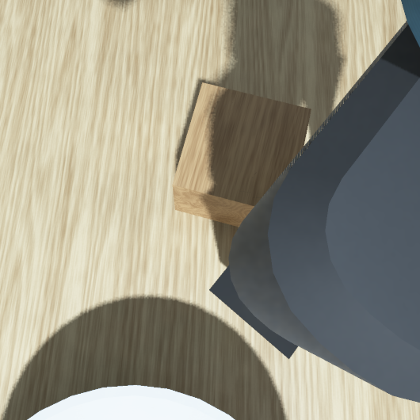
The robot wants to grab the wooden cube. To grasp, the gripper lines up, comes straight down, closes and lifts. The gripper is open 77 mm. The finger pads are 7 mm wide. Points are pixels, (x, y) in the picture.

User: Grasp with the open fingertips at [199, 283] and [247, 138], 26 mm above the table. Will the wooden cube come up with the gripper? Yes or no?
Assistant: No
